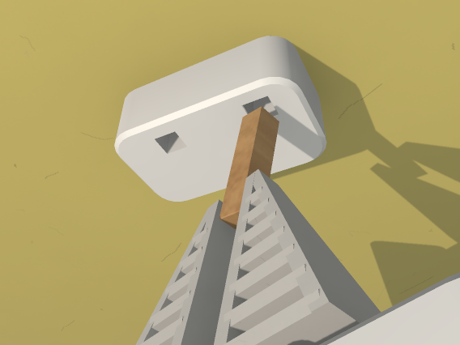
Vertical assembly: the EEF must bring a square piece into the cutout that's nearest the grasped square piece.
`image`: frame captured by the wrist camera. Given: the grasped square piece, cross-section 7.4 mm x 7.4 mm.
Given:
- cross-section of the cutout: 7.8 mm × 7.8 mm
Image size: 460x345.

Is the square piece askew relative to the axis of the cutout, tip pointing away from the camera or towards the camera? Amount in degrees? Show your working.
Tip at [261, 118]
20 mm back along its center line: [250, 173]
If it were straight, that would be at [263, 171]
The difference has a component of 2.3 px away from the camera
At about 2.52 px/mm, that's 2.3 / 2.52 = 0.9 mm
Its back end leans asin(0.9 / 20) = 3° that way, so its tip points towards the camera
Answer: 3° towards
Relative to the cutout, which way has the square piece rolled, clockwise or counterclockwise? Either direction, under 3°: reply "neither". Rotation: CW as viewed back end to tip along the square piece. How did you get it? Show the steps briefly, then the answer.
Across its tip, its midline runs from [252, 111] to [269, 126]
Matched to the cutout, that would run from [255, 109] to [266, 127]
So it's rolled about 19° counterclockwise
Answer: counterclockwise
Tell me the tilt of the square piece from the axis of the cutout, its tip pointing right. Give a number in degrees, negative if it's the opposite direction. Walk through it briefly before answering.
Tip at [261, 118]
20 mm back along its center line: [250, 173]
If it were straight, that would be at [263, 171]
The difference has a component of 13.6 px left
At about 3.86 px/mm, that's 13.6 / 3.86 = 3.5 mm
Its back end leans asin(3.5 / 20) = 10° that way, so its tip points right
Answer: 10
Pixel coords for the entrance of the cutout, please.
[260, 110]
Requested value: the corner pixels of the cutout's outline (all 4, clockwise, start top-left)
[242, 105], [267, 96], [278, 114], [254, 123]
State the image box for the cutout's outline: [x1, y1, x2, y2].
[242, 96, 278, 123]
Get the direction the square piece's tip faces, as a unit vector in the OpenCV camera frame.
[0.17, -0.78, 0.61]
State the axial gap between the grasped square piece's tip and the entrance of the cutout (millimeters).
3.5
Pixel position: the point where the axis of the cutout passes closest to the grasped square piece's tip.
[261, 118]
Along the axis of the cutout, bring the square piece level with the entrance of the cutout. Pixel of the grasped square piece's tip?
[260, 110]
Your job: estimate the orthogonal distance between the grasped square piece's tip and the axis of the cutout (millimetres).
0.0
